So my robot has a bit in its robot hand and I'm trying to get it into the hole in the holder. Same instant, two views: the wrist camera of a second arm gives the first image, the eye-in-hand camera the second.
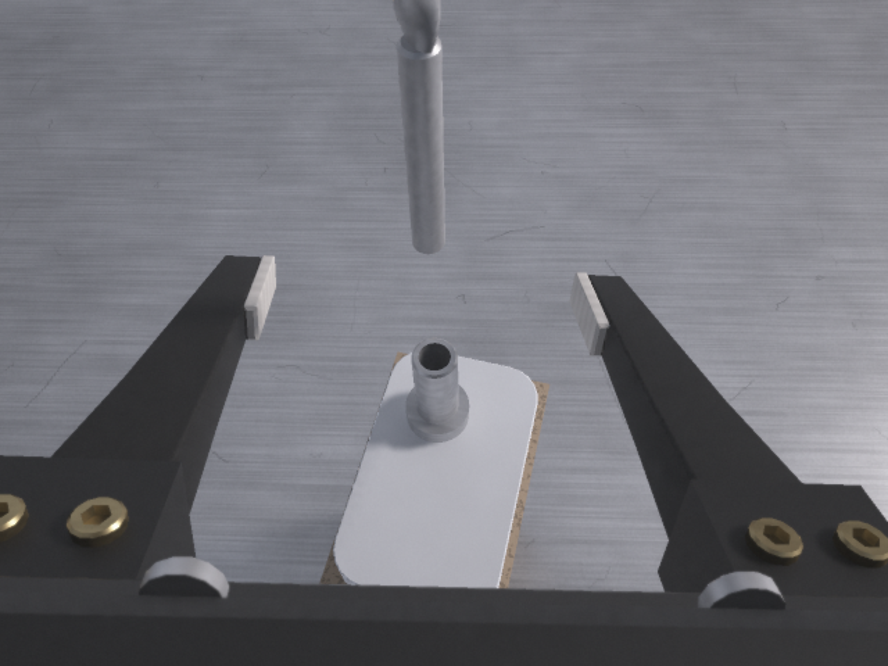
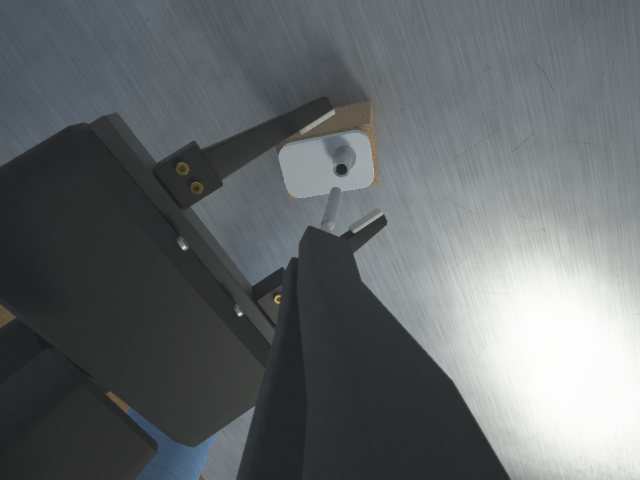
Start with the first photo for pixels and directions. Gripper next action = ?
It's lined up and straight, so push it straight in.
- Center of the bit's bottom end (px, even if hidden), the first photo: (428, 243)
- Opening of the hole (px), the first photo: (434, 356)
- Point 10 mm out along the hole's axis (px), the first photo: (432, 322)
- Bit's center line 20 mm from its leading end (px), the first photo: (422, 120)
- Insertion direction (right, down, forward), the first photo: [0.03, 0.52, 0.85]
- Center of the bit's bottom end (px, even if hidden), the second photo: (336, 191)
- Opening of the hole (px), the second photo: (341, 169)
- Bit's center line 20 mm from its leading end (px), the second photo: (330, 212)
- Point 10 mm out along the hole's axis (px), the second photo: (339, 176)
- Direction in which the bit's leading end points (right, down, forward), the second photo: [0.13, -0.47, 0.88]
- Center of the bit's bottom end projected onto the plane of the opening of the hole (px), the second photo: (341, 169)
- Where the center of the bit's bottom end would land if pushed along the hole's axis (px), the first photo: (435, 357)
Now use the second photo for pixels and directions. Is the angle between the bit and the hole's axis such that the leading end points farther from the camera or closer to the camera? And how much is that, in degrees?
0 degrees
